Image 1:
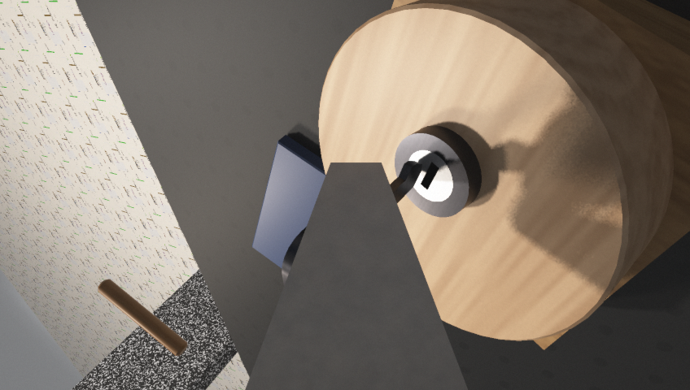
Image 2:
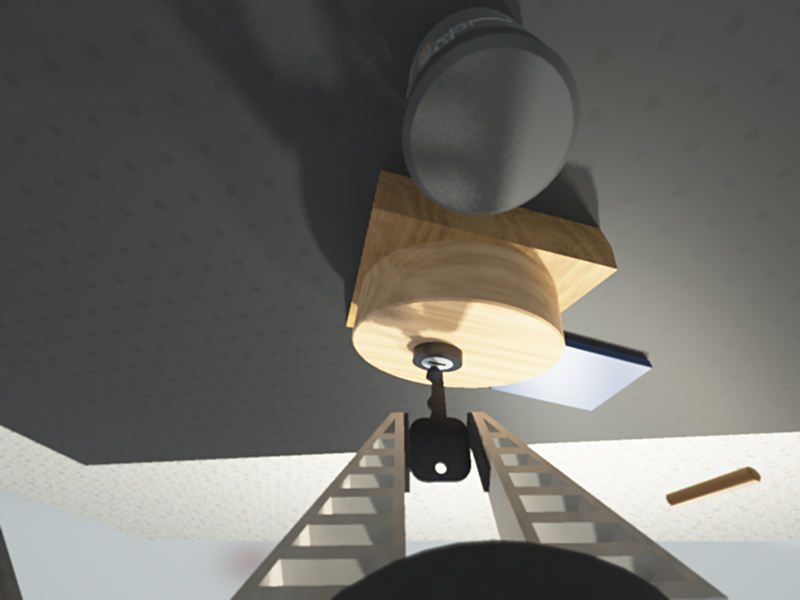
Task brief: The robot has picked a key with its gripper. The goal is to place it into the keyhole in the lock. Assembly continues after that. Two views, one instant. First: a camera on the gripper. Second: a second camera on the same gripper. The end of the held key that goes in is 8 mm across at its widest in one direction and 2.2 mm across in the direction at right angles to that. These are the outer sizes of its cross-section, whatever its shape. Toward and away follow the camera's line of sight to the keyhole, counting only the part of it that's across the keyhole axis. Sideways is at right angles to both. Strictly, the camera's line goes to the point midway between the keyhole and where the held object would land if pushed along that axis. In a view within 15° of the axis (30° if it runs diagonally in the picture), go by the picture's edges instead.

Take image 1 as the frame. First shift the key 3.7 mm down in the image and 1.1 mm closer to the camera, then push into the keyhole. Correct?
No. Swing the key's back end 10° up in the image, pivoting on its tip. Roll it 14° clockwise, as seen from its back end. Then make that move, and guide it straight in.

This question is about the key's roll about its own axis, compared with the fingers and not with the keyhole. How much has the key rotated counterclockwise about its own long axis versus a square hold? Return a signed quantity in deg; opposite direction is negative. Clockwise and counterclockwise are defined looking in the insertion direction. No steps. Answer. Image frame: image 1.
0
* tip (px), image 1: (418, 166)
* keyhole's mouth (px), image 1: (429, 176)
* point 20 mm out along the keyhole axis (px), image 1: (376, 210)
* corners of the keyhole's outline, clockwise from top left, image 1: (431, 161), (439, 168), (427, 190), (420, 184)
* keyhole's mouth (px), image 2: (437, 363)
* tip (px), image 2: (433, 367)
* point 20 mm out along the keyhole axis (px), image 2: (434, 407)
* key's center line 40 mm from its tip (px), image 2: (440, 458)
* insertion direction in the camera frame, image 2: [0.11, -0.85, 0.52]
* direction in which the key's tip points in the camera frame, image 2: [-0.01, -0.77, 0.63]
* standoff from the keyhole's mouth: 0.4 mm
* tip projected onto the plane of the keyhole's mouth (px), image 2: (433, 366)
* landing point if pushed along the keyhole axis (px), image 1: (419, 165)

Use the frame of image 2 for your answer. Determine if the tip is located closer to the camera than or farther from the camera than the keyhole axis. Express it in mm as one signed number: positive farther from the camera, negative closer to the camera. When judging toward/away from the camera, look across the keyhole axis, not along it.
+3.5

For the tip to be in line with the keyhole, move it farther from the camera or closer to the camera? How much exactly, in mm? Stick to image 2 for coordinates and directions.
closer, 3.5 mm
